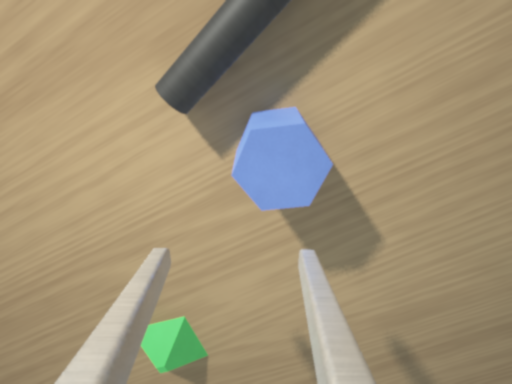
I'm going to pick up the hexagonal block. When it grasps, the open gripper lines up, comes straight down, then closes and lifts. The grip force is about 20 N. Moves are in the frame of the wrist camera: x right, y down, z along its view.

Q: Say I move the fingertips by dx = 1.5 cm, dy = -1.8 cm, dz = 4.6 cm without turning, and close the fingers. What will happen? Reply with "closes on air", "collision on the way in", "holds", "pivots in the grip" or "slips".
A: closes on air
